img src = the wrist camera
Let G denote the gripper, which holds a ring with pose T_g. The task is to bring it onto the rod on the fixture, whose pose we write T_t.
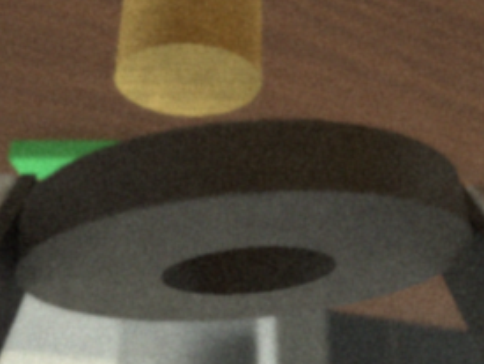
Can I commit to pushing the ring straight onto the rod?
No. Tilt the ring's rear end 4° left, pivoting on its leading end. Shift the ring 6 mm left and 6 mm towards the camera. Then guide it straight on.
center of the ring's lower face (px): (245, 213)
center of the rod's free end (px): (188, 82)
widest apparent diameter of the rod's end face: 146 px
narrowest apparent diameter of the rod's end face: 71 px
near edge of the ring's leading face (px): (258, 117)
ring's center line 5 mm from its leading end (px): (248, 262)
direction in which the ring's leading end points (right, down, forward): [-0.08, -0.85, 0.52]
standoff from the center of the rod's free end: 12 mm
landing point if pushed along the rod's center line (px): (245, 109)
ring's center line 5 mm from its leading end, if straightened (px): (244, 262)
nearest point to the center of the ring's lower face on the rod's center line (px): (182, 192)
